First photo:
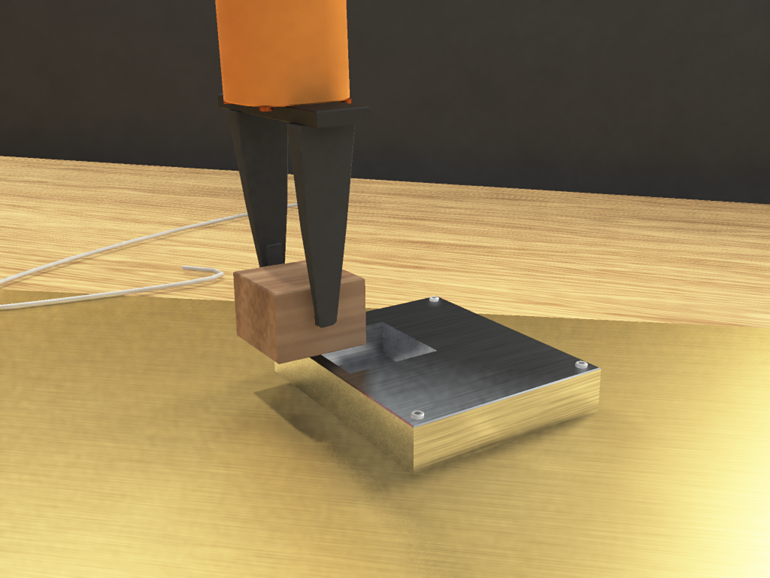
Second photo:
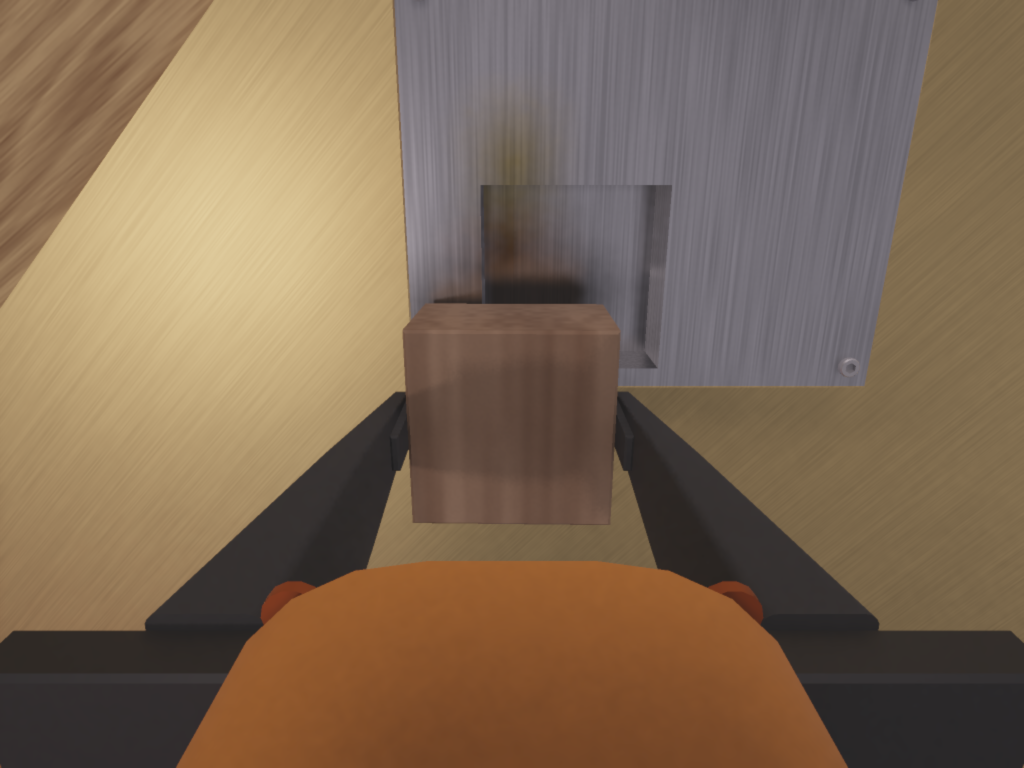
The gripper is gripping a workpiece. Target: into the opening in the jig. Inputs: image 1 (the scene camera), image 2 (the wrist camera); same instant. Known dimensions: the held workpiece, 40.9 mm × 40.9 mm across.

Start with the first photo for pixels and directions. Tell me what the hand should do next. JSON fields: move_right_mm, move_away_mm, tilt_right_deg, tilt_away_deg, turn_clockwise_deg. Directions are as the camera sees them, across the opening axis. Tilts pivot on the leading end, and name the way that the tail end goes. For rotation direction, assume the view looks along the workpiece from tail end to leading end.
{"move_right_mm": 28.8, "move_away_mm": -0.1, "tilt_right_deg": 0, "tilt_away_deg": -2, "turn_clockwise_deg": 0}
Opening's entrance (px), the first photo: (367, 345)
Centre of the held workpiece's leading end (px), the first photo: (300, 340)
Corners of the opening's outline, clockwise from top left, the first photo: (300, 341), (382, 322), (437, 350), (350, 373)
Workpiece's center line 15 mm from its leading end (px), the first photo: (299, 307)
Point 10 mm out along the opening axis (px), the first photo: (367, 324)
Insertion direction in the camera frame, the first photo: [0.01, 0.95, 0.31]
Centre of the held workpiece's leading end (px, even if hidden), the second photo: (513, 387)
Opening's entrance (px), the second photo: (573, 281)
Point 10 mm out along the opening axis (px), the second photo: (577, 288)
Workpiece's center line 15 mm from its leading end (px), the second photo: (512, 408)
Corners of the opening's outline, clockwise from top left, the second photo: (480, 184), (672, 184), (657, 368), (483, 368)
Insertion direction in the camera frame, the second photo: [0.00, -0.32, 0.95]
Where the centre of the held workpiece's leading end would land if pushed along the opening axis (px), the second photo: (513, 383)
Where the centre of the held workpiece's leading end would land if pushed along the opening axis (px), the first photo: (300, 348)
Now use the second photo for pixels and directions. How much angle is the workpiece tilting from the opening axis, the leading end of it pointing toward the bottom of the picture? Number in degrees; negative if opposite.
1
